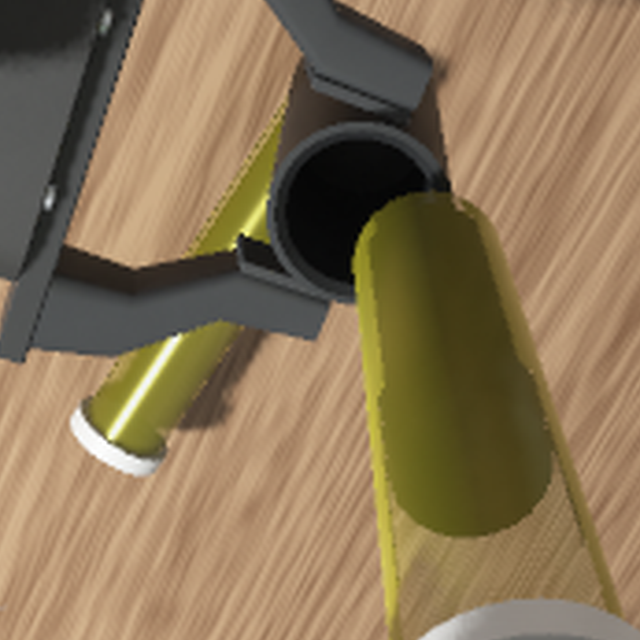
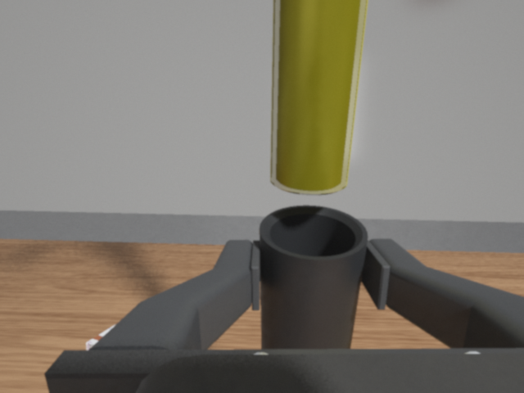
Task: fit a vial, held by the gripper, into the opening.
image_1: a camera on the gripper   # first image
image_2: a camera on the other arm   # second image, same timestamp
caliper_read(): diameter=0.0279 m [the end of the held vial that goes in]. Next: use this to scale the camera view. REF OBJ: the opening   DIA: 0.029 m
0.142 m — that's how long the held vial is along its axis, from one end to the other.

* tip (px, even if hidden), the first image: [428, 261]
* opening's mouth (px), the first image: [360, 216]
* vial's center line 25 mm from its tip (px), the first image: [439, 316]
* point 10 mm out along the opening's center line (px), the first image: [360, 233]
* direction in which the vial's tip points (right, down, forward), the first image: [-0.05, -0.53, 0.85]
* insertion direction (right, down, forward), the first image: [0.00, -0.50, 0.87]
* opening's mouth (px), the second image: [312, 228]
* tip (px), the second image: [307, 183]
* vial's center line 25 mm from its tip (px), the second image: [312, 113]
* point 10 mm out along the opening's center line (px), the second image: [313, 201]
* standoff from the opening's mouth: 0.0110 m
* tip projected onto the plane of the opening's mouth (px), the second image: [306, 210]
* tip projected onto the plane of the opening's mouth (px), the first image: [426, 242]
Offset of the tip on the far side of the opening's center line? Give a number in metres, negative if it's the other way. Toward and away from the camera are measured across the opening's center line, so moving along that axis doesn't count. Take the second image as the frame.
0.0135
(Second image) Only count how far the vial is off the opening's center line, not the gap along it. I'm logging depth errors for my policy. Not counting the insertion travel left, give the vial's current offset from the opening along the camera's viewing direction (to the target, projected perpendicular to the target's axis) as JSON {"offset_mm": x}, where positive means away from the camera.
{"offset_mm": 13.5}
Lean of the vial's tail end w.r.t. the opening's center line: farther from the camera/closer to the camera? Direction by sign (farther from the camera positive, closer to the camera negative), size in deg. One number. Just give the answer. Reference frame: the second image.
3
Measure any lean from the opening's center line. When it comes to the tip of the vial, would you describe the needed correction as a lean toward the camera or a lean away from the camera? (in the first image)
Away
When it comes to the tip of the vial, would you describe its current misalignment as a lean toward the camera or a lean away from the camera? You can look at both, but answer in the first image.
Toward
